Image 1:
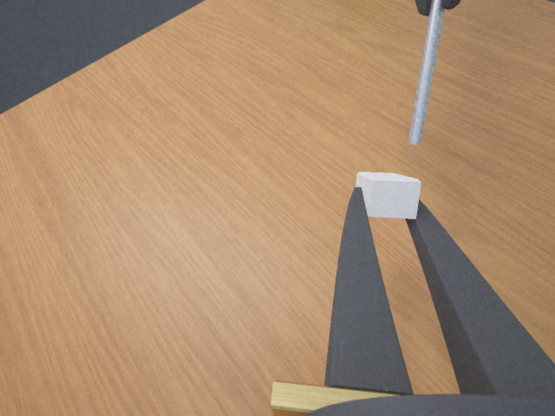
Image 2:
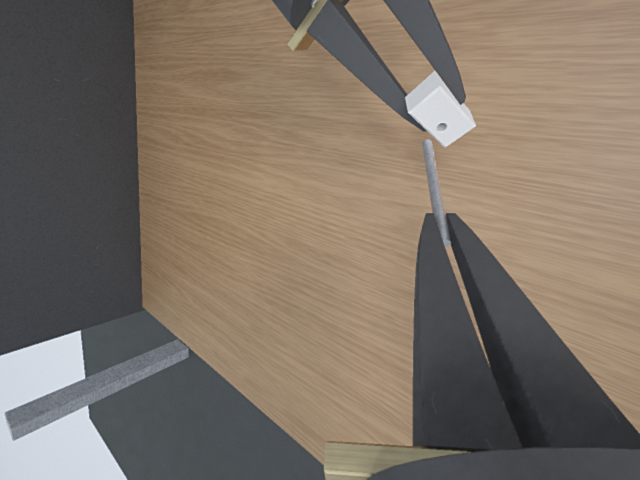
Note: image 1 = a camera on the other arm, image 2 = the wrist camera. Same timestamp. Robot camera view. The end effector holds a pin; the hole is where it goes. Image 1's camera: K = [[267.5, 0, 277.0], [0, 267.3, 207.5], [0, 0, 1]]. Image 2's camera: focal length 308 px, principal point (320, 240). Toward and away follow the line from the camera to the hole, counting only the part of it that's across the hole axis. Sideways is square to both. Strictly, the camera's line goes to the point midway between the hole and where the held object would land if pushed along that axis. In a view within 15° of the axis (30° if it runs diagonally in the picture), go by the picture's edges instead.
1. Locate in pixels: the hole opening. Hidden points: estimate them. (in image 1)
(389, 174)
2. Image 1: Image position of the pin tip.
(414, 144)
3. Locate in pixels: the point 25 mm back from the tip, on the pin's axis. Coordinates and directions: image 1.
(424, 86)
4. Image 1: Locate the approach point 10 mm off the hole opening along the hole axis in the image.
(391, 154)
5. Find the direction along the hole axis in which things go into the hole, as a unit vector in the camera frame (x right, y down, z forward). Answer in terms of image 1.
[-0.03, 0.98, 0.21]
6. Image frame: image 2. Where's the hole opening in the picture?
(441, 127)
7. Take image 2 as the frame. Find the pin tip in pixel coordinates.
(426, 143)
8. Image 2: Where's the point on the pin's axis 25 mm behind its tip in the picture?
(432, 174)
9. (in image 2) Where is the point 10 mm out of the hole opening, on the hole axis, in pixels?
(444, 138)
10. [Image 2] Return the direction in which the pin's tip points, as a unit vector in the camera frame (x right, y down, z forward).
[0.10, -0.80, 0.59]
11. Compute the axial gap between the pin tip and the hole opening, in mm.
14.7
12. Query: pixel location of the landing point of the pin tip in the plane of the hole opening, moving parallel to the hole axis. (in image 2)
(423, 127)
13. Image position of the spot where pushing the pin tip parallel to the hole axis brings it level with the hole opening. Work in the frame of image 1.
(409, 176)
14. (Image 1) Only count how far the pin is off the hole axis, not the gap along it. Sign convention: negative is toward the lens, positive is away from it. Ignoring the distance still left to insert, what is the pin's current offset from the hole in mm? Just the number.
-5.1
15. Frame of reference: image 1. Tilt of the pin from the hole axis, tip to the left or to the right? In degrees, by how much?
2.0° left
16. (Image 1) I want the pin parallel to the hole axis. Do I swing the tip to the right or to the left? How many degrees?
2.0° right
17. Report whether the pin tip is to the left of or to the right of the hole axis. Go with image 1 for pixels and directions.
Right
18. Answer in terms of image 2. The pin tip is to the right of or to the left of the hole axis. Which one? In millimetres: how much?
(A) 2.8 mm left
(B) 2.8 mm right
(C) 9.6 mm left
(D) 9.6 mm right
C
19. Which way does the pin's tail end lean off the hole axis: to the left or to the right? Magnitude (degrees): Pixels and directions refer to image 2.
2.1° left
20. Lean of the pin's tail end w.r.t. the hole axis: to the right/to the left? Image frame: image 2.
Left
